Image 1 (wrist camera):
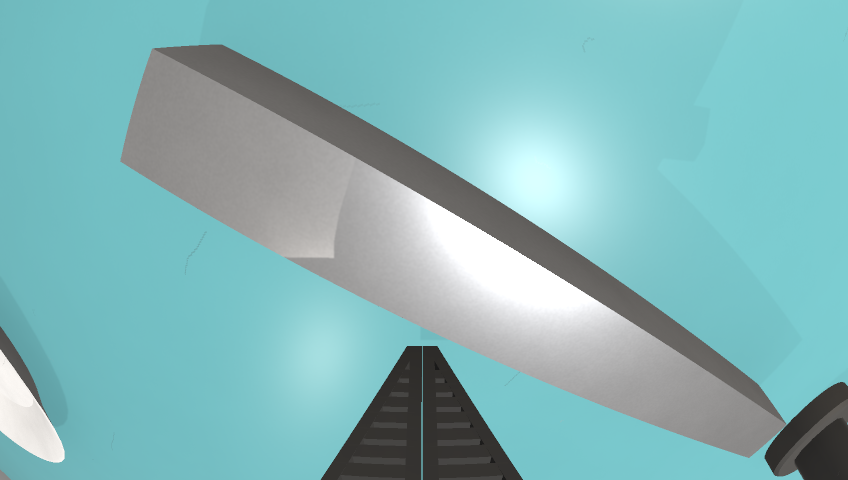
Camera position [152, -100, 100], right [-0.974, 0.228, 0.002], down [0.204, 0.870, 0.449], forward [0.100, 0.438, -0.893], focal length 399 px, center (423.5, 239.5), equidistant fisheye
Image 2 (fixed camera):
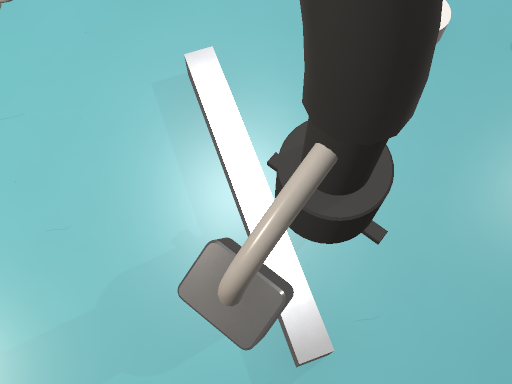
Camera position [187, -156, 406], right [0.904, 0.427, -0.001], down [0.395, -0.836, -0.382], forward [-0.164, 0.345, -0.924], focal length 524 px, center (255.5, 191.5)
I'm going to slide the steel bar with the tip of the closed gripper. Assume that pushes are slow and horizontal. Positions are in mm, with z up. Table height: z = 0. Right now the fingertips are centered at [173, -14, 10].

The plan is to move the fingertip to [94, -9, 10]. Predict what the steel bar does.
It slides along with almost no turn.

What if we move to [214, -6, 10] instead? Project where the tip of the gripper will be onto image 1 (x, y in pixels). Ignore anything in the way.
[311, 395]
